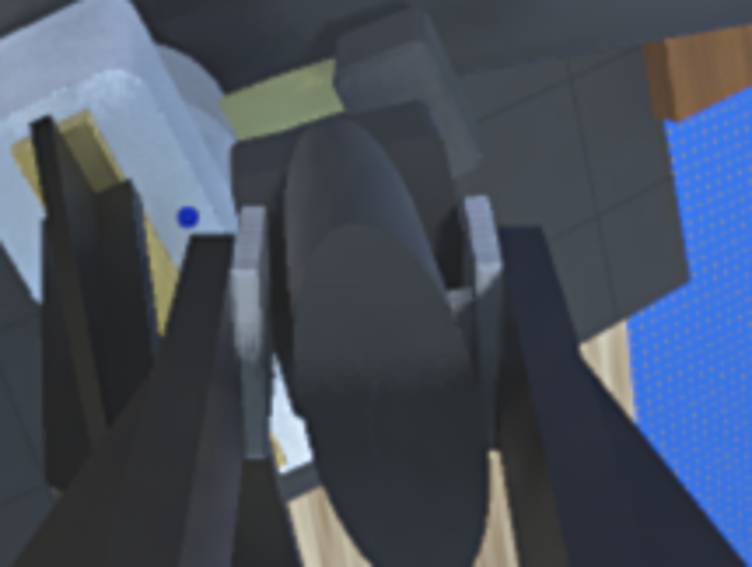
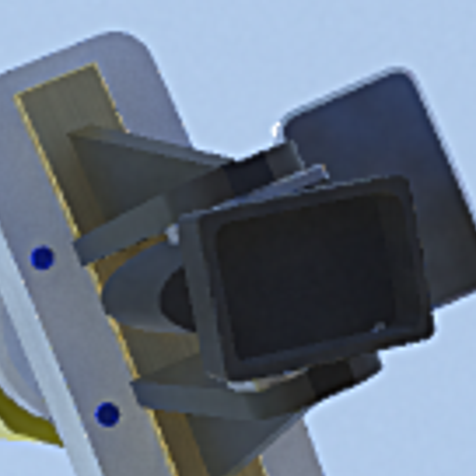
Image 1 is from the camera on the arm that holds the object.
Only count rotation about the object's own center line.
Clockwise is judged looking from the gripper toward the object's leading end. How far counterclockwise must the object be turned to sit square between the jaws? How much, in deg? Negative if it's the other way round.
-10

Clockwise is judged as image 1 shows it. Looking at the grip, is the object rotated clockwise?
No

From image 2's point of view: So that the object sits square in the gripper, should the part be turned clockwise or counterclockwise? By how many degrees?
Counterclockwise, 10°

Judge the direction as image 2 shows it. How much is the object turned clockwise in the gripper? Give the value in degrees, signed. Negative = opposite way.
+10
